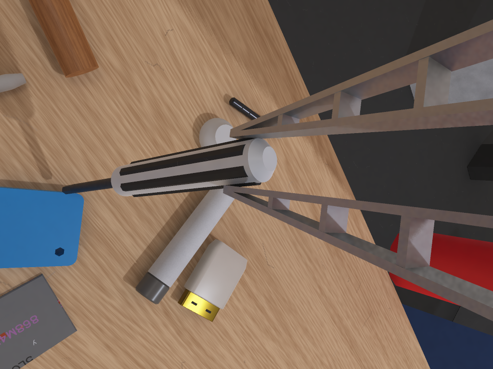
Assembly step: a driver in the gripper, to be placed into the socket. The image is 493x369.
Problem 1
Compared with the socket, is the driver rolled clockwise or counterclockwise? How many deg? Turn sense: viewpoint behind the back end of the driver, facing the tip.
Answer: Can't tell exactly from this view: somewhere between 4° clockwise and 24° counterclockwise. A closer look or another angle would help.
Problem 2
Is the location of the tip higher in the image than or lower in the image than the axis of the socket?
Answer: Higher
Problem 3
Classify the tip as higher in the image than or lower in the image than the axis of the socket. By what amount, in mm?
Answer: Higher, 34.1 mm
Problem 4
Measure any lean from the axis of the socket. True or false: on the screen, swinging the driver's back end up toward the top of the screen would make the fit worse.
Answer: True
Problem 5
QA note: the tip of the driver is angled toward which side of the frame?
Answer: Left
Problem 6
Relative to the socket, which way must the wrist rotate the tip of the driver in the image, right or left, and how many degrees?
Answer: Right, 15 degrees
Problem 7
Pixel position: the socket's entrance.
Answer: x=59, y=251
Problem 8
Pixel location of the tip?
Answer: x=65, y=189
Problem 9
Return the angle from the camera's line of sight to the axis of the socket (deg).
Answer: 15°
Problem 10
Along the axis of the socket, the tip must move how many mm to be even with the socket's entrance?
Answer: 4.7 mm
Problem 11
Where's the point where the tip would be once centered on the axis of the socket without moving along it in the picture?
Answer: x=61, y=253
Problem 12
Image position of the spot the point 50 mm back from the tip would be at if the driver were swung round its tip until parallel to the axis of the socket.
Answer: x=86, y=198
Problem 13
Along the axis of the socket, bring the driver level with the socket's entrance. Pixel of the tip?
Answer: x=64, y=189
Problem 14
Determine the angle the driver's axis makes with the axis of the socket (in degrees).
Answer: 17°
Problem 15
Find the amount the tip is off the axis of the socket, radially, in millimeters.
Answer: 34.3 mm
